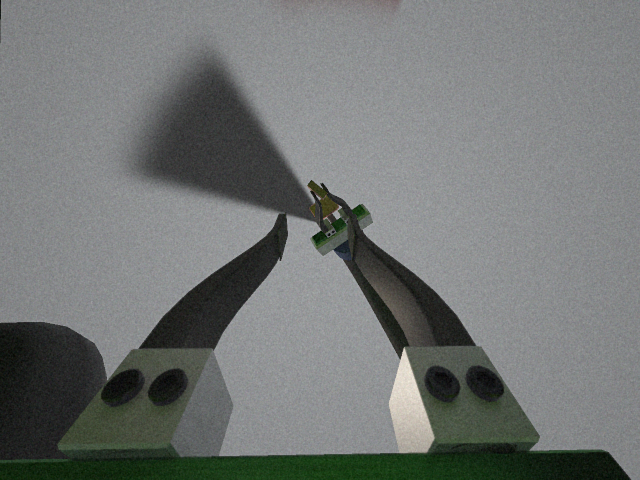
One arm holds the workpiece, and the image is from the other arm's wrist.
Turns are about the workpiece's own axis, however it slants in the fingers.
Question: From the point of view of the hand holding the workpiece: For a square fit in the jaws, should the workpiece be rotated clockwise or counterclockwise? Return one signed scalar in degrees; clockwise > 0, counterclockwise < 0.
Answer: -17.2
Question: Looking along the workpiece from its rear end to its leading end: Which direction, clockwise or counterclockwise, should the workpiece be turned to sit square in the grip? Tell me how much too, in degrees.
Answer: counterclockwise, 17.2°
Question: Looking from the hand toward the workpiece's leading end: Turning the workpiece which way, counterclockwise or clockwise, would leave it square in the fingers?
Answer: counterclockwise
